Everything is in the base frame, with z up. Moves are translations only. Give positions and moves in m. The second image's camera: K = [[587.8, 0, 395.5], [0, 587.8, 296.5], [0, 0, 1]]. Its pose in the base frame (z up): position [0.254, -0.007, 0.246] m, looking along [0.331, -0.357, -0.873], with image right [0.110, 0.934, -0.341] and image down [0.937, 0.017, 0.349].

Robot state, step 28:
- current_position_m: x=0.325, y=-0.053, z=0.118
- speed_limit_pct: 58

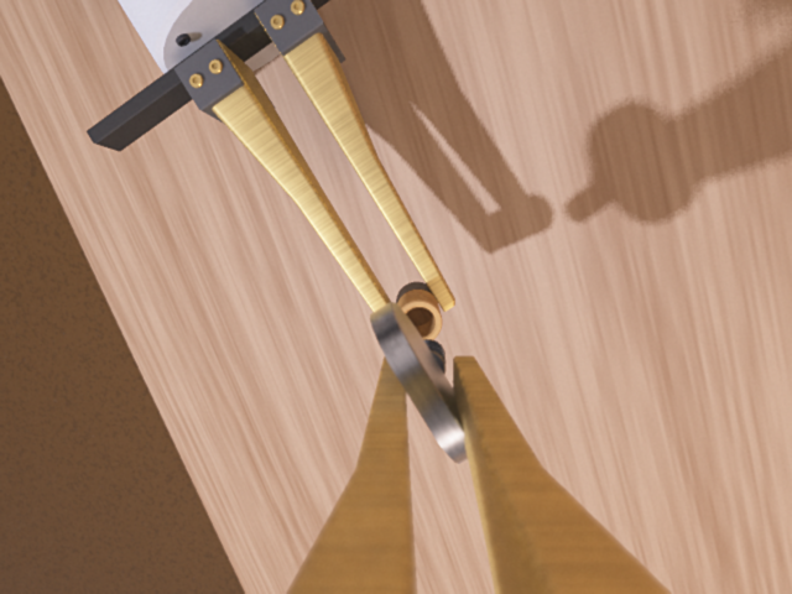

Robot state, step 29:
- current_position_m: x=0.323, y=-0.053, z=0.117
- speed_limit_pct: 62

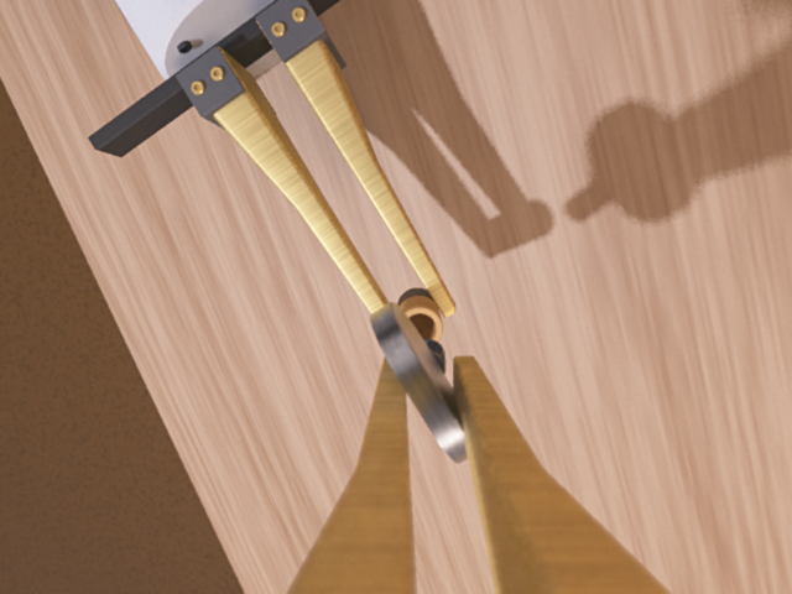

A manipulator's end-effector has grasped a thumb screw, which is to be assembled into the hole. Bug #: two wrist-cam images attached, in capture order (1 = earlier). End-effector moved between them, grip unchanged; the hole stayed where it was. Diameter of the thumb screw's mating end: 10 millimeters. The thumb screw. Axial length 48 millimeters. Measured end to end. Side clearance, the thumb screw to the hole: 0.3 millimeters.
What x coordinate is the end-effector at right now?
0.323
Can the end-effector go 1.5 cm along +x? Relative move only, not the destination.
x=0.015, y=0.000, z=0.000
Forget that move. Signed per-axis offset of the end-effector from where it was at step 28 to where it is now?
x=-0.002, y=0.000, z=-0.001
